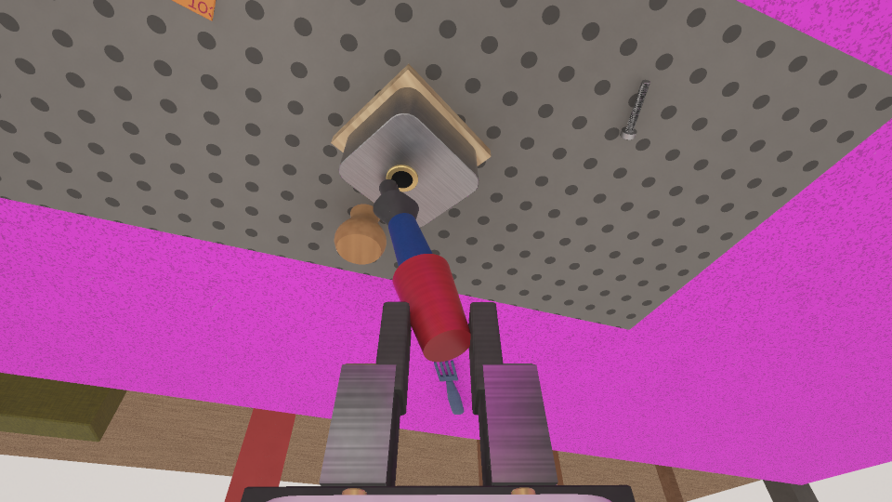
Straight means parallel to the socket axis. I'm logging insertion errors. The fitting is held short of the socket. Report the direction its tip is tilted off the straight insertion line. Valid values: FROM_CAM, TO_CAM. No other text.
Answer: FROM_CAM

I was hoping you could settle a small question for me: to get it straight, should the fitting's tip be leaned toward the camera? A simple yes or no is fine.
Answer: Yes

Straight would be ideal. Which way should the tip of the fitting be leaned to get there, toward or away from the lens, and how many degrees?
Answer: Toward the lens, 7°

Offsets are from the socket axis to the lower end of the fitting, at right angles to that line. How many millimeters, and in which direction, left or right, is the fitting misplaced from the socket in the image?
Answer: 6.2 mm, left

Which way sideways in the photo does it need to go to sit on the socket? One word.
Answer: right

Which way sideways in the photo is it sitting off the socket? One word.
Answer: left

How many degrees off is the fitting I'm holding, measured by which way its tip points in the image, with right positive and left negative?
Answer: -16°

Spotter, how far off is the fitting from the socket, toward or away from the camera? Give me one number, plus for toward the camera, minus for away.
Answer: -4.3 mm

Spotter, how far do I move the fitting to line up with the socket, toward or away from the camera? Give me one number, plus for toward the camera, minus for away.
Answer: +4.3 mm

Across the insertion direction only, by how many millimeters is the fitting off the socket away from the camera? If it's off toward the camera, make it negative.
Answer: +4.3 mm
